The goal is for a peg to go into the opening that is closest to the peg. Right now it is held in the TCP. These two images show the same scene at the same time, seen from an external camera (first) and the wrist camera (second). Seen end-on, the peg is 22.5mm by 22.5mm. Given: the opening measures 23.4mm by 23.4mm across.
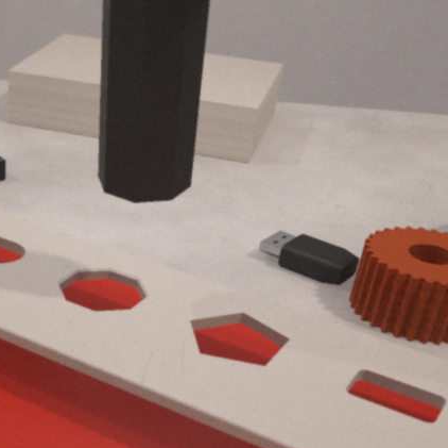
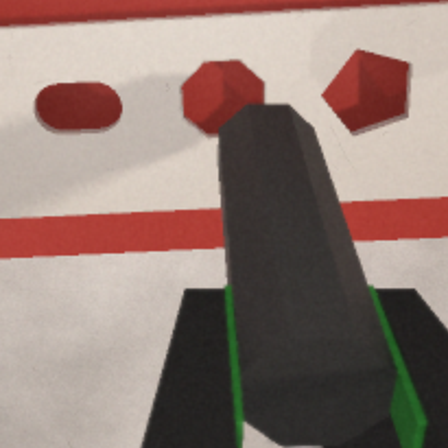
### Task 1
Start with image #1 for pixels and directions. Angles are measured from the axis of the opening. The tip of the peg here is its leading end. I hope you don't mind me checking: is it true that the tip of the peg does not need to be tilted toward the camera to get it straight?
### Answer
No
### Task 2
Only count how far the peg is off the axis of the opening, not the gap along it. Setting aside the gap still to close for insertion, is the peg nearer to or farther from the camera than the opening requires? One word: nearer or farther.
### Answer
nearer
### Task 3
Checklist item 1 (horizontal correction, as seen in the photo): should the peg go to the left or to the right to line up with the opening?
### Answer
Left
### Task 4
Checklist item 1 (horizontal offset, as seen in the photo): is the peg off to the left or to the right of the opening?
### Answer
Right
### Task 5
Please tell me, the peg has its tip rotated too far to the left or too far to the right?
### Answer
Too far to the right.
